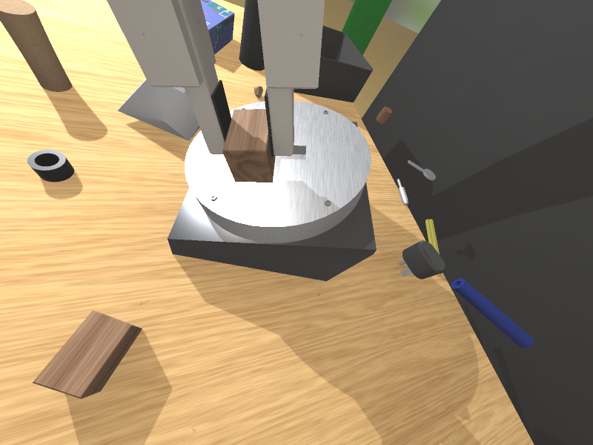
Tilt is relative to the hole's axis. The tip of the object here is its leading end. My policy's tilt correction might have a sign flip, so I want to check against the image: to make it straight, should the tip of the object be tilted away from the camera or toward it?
The tip should be tilted toward the camera.
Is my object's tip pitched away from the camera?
Yes.
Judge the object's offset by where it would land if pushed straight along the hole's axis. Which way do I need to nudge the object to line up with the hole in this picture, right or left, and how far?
Right, 21.0 mm
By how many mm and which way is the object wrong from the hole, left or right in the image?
21.0 mm left
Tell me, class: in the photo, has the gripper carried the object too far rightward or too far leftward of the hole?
It has carried it too far leftward.
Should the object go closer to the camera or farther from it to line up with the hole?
Farther
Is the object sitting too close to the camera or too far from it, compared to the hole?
Too close
